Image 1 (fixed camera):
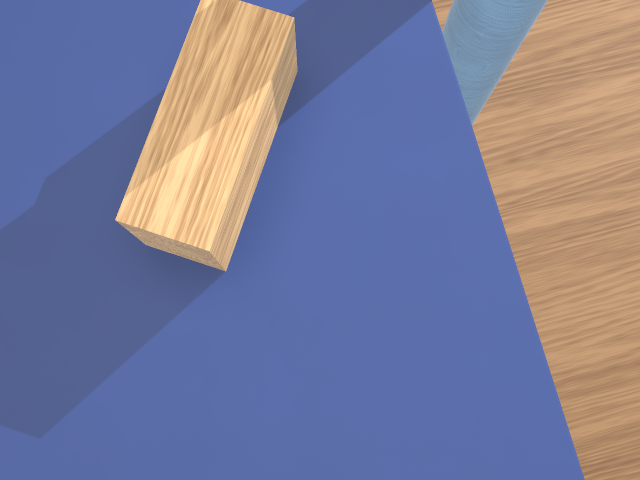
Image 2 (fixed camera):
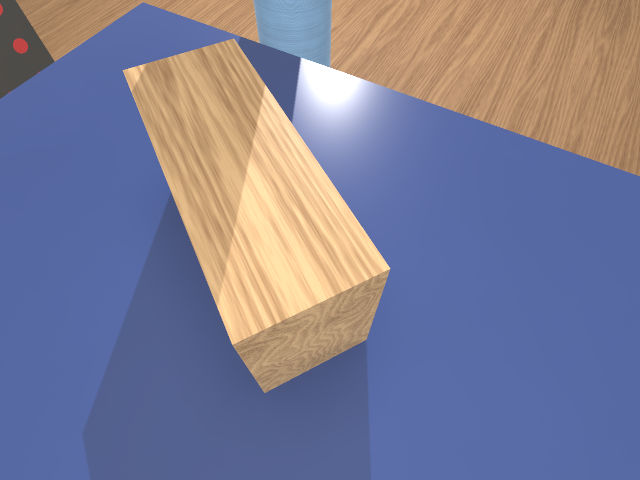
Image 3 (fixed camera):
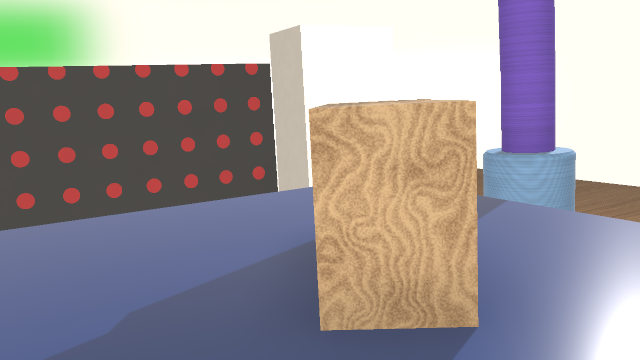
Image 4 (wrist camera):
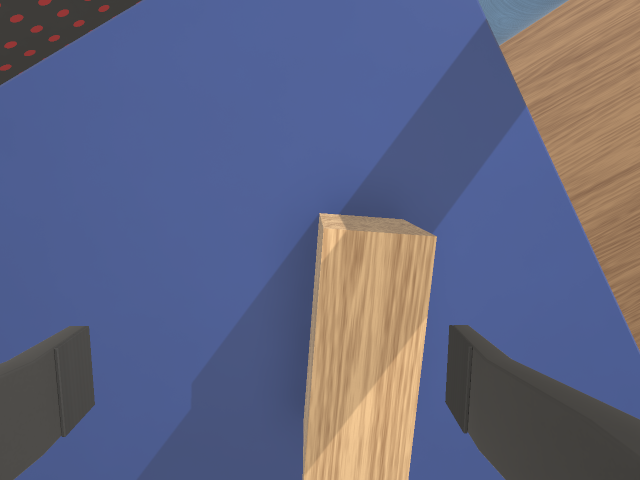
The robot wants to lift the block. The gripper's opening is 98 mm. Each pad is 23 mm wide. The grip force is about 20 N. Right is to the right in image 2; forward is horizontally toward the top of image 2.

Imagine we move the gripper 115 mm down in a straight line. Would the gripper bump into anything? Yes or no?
Yes
